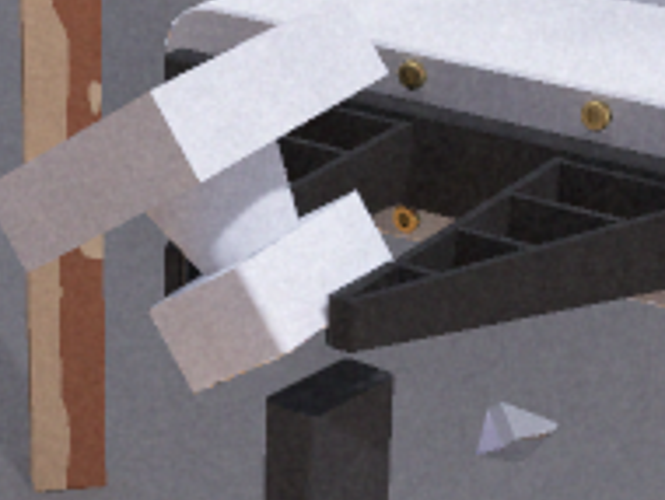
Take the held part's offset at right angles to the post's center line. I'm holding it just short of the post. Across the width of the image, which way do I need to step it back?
To the right.

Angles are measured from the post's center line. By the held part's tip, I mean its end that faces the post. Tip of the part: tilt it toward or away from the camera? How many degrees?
Away, 17°

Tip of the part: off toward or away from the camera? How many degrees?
Toward, 17°

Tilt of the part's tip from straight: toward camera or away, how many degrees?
Toward, 17°

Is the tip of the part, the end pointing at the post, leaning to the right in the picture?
Yes

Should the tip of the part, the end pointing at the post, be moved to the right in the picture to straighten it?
No
